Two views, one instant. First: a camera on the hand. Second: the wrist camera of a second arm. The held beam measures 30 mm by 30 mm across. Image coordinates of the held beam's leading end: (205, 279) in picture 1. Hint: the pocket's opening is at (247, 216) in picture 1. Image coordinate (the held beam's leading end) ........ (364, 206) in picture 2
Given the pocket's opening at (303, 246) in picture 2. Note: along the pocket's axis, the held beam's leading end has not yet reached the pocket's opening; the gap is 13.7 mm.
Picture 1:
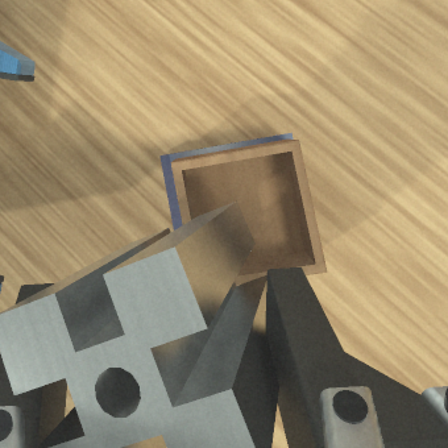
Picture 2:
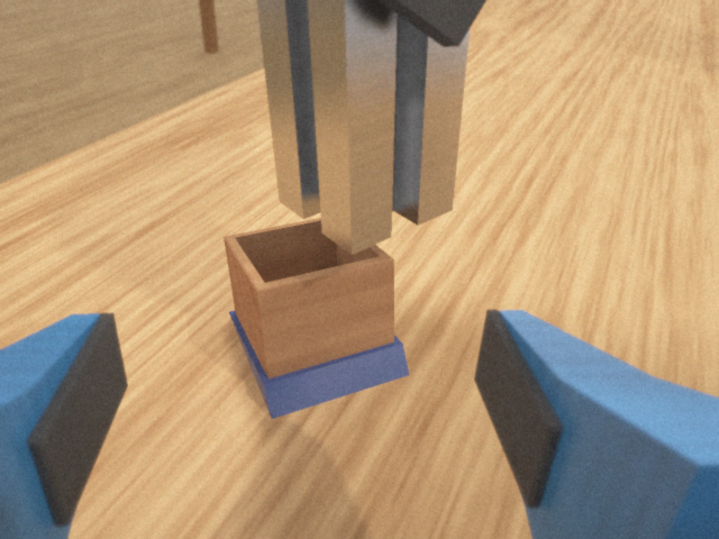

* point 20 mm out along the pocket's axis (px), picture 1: (252, 227)
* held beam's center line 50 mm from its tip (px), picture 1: (160, 337)
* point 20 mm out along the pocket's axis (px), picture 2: (297, 173)
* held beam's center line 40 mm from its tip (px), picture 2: (362, 31)
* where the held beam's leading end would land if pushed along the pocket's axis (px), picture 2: (365, 256)
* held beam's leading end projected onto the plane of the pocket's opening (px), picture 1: (206, 267)
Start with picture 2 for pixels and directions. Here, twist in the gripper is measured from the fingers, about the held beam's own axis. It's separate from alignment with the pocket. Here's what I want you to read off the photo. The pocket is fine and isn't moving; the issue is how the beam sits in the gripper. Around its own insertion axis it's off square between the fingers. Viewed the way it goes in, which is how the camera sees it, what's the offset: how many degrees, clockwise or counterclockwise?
18 degrees counterclockwise
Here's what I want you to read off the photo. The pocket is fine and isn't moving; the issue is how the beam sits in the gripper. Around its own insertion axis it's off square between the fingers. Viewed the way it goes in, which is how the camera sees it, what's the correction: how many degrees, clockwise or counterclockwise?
18 degrees clockwise
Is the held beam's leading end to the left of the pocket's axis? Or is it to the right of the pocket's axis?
right
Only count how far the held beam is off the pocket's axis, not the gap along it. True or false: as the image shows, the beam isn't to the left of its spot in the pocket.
True
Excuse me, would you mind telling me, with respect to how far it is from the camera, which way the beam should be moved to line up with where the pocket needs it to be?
Farther from the camera
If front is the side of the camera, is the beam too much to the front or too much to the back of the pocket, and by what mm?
Too much to the front, 8.4 mm.
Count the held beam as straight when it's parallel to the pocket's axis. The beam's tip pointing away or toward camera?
away
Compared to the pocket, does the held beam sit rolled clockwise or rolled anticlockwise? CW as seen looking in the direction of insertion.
anticlockwise
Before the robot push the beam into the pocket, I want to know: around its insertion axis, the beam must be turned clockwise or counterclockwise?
Clockwise
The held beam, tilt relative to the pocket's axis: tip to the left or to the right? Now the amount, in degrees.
0 degrees
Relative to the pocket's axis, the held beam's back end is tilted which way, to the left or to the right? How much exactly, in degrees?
0 degrees
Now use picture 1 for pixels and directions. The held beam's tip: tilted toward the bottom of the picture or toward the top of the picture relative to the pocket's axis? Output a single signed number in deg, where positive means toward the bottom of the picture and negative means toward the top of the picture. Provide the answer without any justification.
+1
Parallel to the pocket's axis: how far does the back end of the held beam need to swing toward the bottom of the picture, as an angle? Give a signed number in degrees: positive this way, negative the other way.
+1
